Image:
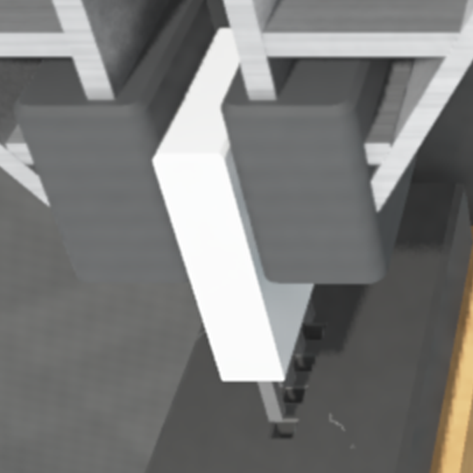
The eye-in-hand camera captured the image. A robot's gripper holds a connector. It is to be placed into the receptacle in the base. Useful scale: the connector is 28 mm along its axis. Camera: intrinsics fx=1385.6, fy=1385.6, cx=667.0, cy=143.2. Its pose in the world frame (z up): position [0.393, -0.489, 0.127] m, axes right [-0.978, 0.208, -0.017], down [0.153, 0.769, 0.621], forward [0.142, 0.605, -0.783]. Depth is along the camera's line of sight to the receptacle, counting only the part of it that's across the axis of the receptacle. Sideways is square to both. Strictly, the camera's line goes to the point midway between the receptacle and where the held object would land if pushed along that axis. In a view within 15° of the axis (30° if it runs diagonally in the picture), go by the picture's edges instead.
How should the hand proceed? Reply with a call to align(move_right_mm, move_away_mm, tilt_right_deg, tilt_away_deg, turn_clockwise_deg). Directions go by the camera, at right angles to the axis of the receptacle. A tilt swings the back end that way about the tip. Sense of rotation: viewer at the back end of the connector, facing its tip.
align(0.1, -0.2, 0, 0, 0)
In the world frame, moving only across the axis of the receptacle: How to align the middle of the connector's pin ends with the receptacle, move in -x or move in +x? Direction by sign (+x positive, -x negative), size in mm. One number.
0
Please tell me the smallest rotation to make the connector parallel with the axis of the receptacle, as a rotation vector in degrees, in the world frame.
[0, 0, 0]
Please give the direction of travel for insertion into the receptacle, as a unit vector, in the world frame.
[0.19, 0.98, 0.00]
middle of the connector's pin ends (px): [293, 365]
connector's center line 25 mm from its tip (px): [227, 118]
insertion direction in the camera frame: [0.02, 0.78, 0.62]
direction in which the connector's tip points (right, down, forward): [0.02, 0.78, 0.62]
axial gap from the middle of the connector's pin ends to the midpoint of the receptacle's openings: 1 mm
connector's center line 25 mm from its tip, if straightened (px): [226, 119]
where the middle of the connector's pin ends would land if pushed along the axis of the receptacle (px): [296, 377]
